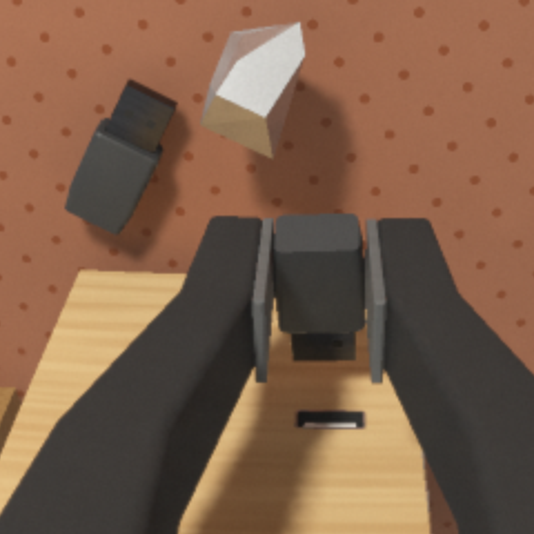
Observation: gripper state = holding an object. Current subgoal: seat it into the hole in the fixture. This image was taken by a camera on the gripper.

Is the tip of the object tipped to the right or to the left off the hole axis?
right

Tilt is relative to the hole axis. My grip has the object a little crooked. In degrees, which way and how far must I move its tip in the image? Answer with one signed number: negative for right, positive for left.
2.3°

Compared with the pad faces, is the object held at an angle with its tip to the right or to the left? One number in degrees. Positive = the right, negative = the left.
2.5

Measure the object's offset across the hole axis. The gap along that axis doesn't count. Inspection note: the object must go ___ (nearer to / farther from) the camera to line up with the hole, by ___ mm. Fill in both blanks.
Nearer to, 10.3 mm

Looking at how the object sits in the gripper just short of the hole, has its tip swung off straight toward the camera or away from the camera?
Its tip has swung 17.7° away from the camera.

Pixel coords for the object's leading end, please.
[324, 352]

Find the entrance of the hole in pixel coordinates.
[330, 419]

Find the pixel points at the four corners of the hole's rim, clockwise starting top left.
[297, 411], [362, 411], [363, 427], [296, 427]

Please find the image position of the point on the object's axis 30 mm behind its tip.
[317, 246]

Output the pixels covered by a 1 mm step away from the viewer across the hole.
3.4

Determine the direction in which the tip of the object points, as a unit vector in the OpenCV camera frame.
[0.02, 0.79, 0.62]

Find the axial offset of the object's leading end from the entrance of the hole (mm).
8.2 mm

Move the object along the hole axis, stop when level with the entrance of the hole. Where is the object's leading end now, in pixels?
[324, 386]

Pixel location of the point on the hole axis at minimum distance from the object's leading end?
[330, 385]
